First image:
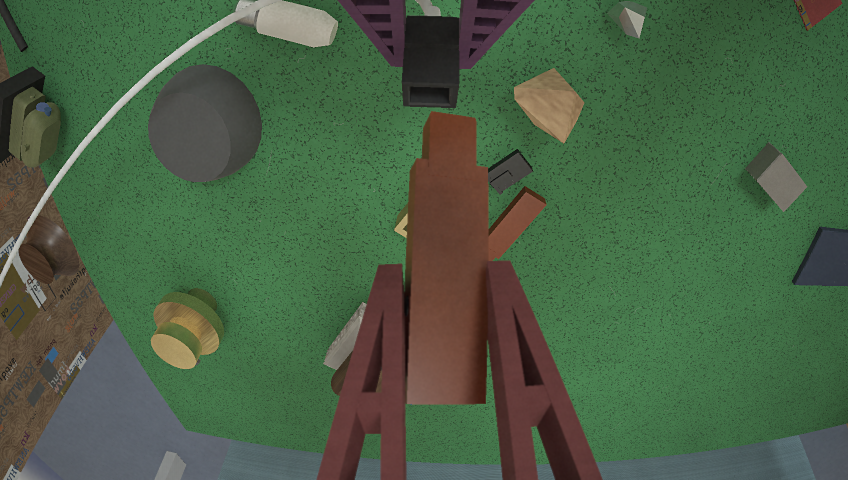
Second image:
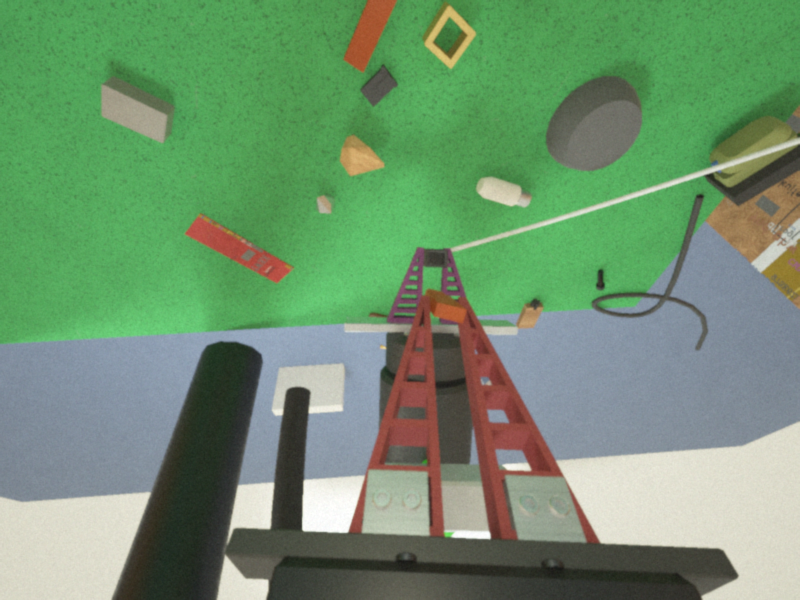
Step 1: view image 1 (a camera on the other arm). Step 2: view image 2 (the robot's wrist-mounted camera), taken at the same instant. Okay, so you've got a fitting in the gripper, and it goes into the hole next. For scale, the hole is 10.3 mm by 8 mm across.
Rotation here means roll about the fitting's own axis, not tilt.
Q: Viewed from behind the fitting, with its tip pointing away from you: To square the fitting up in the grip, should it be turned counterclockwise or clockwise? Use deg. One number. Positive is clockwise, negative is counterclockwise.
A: -12

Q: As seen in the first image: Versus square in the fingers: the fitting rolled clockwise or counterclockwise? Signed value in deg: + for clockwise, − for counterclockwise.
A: +12

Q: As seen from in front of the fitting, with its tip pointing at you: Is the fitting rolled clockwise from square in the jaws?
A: No

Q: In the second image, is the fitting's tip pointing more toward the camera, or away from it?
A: Away

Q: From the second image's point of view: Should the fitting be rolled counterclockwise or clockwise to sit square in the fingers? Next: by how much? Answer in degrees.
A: Counterclockwise, 12°
